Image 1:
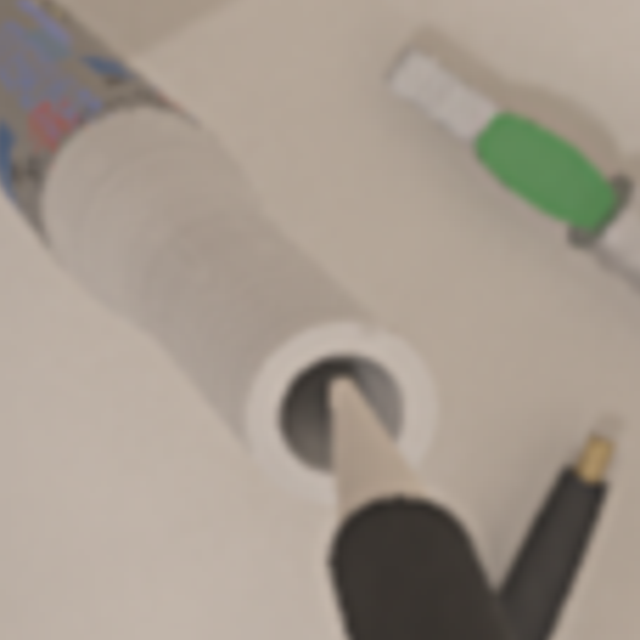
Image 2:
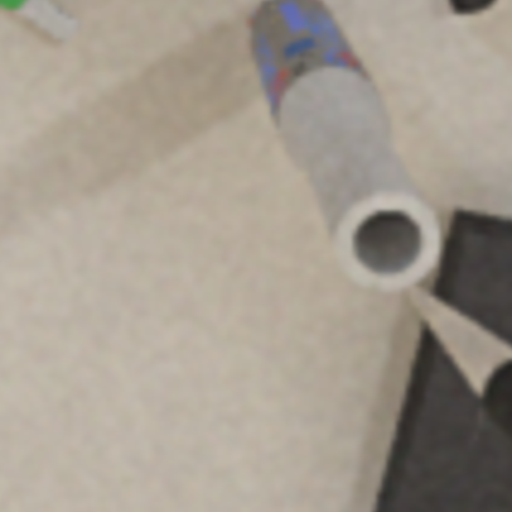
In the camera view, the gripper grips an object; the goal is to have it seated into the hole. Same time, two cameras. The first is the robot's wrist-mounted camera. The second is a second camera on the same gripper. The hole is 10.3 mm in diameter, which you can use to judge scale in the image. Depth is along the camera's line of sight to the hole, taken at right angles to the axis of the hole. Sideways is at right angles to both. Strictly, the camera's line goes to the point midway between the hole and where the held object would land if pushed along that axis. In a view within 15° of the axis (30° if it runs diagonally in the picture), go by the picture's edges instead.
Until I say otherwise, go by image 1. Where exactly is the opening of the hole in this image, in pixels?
(341, 414)

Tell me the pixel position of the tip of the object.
(342, 388)

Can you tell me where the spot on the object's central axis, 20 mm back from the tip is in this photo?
(372, 475)

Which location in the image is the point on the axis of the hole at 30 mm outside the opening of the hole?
(469, 546)

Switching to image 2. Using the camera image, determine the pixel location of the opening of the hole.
(387, 242)

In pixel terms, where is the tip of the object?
(411, 289)

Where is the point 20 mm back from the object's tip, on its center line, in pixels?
(465, 341)

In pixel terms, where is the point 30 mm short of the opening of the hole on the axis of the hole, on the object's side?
(423, 319)

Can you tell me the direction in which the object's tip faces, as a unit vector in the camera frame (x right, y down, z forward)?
[-0.17, -0.25, 0.95]

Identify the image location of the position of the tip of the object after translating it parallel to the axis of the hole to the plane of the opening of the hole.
(403, 271)

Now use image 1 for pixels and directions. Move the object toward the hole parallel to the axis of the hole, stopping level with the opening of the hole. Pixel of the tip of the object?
(314, 359)

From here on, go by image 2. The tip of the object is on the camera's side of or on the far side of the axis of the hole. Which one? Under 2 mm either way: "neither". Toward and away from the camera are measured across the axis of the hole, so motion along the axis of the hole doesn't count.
far side

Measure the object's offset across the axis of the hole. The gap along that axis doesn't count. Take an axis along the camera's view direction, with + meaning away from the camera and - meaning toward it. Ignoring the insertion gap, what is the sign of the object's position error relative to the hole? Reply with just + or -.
+

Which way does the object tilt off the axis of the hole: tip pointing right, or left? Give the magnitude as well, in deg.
10.2° left

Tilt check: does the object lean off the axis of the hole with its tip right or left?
left

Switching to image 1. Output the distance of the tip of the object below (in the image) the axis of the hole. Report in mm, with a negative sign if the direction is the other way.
-5

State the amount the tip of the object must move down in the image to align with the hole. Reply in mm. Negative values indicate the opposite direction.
5

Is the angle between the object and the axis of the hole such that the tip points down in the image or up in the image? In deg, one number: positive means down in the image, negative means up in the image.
-1.0
